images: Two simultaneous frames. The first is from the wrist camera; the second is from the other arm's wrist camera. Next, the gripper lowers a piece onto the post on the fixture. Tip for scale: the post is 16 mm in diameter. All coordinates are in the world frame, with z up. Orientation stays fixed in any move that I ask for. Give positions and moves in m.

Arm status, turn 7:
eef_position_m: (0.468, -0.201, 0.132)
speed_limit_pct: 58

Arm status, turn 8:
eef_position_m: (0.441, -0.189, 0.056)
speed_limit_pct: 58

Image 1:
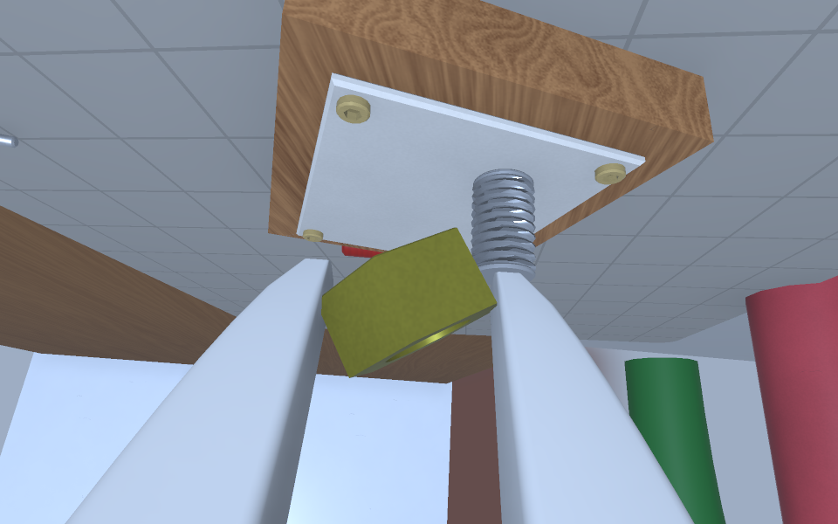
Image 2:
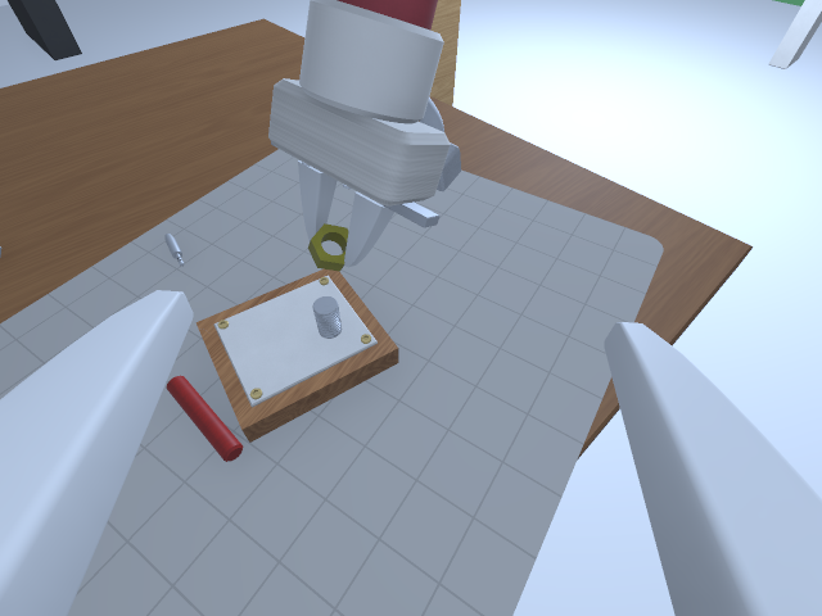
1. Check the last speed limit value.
58%
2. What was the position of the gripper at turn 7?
(0.468, -0.201, 0.132)
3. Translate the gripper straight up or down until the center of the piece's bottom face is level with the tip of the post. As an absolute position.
(0.441, -0.189, 0.047)
